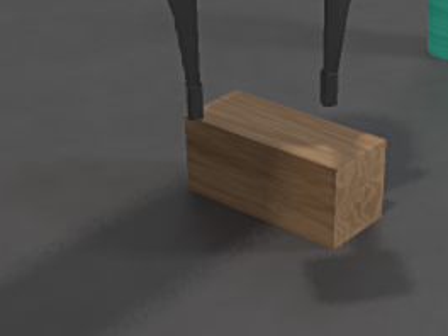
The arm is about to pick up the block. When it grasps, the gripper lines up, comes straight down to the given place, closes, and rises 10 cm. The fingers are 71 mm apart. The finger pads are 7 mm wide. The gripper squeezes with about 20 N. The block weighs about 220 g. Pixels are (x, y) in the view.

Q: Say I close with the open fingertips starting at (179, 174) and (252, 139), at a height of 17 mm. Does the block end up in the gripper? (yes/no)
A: yes
